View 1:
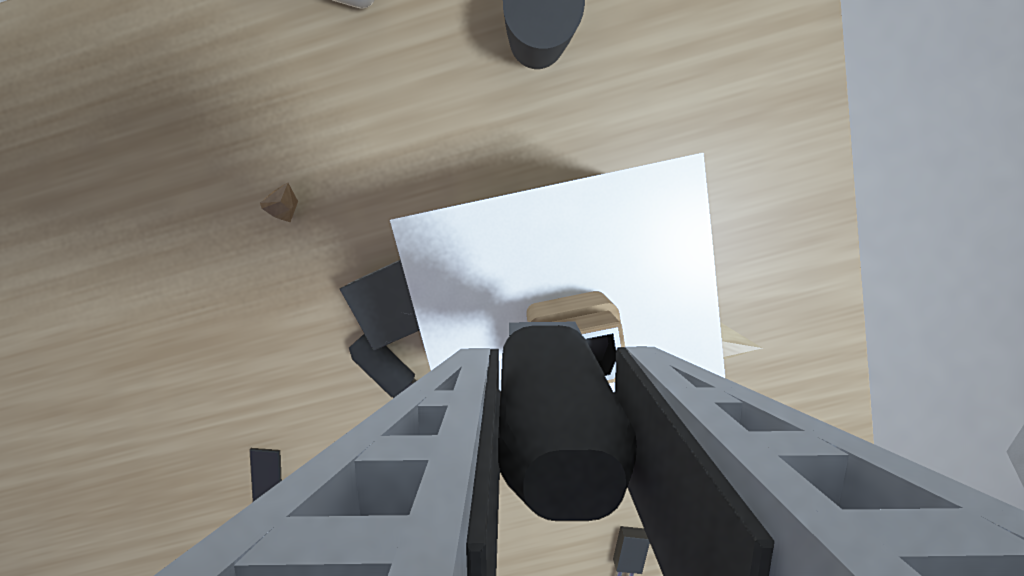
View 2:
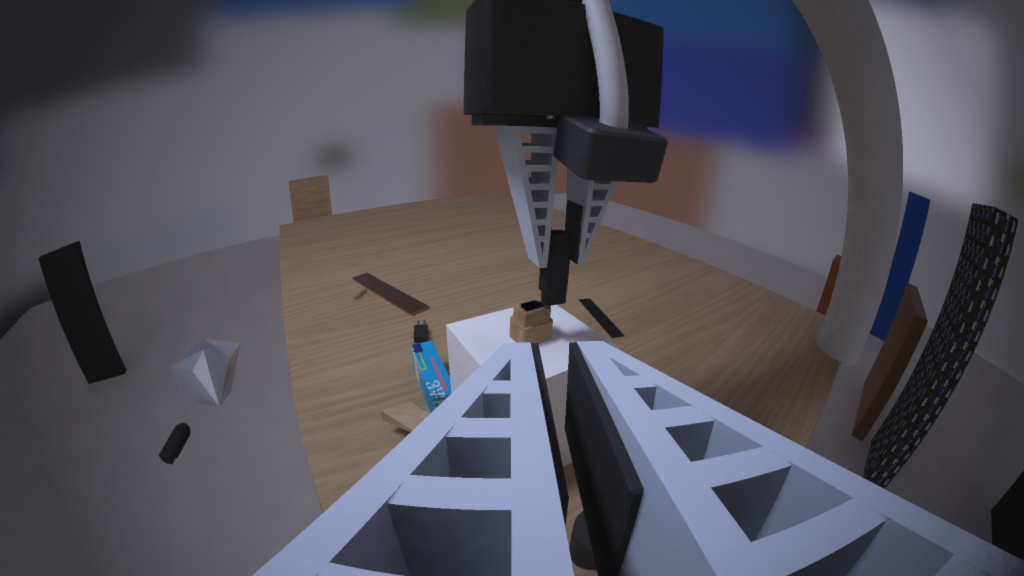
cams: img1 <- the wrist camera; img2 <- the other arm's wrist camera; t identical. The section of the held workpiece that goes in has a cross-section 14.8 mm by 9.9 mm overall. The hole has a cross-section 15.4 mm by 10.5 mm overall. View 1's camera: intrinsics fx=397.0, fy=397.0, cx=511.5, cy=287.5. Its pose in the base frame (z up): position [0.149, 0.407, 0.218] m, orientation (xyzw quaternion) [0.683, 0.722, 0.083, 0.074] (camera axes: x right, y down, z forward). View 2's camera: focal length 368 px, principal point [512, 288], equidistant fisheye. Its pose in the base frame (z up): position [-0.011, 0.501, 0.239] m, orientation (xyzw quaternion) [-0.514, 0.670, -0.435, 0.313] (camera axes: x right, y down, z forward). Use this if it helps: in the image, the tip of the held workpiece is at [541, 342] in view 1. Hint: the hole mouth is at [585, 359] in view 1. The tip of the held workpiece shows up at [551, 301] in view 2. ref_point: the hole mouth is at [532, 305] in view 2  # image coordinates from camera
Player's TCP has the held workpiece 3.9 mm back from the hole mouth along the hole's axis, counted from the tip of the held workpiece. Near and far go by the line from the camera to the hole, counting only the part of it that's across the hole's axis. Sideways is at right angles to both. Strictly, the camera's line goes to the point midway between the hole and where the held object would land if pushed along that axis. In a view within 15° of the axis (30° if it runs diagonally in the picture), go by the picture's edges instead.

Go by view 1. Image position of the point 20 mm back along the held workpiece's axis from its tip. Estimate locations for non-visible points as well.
[550, 382]
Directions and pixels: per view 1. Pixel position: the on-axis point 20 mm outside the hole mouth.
[604, 400]
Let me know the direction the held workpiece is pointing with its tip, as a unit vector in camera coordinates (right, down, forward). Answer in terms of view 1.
[-0.01, -0.22, 0.98]
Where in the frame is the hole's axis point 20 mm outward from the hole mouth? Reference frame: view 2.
[534, 276]
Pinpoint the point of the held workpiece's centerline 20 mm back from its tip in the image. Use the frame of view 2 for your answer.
[554, 272]
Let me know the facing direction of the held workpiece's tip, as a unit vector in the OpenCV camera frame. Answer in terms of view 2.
[-0.03, 0.90, 0.43]
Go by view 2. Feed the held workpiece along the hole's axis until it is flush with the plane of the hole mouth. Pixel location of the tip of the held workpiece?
[551, 307]
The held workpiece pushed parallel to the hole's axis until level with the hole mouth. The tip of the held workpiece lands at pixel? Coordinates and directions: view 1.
[540, 336]
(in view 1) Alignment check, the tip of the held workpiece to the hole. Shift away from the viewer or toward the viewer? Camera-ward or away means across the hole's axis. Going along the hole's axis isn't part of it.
away
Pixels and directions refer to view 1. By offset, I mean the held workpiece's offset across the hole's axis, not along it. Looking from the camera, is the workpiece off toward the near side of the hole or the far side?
Near side
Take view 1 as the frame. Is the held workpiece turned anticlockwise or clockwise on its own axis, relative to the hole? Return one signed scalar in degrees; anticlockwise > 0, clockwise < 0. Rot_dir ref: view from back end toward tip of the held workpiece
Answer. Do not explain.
-11.3
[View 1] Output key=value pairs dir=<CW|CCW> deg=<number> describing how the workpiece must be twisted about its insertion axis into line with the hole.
dir=CCW deg=11.3
